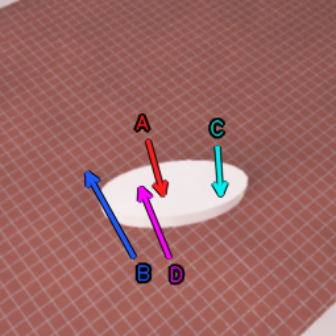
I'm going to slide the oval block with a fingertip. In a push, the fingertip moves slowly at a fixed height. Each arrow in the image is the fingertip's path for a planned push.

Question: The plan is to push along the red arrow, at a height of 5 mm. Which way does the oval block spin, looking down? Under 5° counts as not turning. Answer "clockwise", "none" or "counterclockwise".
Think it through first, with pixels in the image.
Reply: The push goes from (148, 141) to (163, 194).
In the image, it goes mostly down.
The center of mass is at (174, 193).
The push's line passes left of the center of mass.
Pushing down, left of the center of mass, turns it counterclockwise.
Answer: counterclockwise
